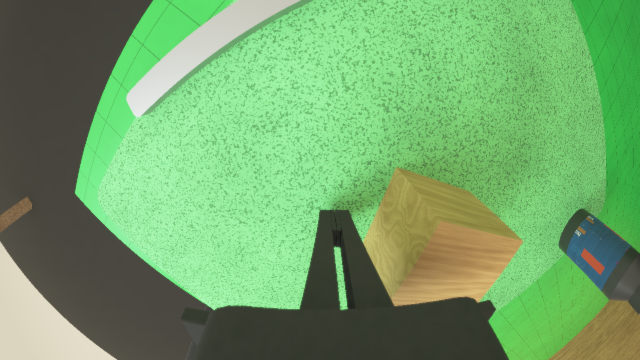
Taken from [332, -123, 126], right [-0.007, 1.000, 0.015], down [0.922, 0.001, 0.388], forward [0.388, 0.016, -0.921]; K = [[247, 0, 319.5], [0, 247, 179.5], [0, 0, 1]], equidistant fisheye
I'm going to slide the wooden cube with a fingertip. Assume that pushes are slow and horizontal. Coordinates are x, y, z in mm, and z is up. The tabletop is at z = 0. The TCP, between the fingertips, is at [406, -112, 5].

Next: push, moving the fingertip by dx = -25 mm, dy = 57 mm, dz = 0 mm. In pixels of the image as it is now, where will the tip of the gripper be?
[433, 177]

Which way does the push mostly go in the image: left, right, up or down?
right

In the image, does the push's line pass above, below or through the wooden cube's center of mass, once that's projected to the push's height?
Above it

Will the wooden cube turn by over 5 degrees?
Yes.
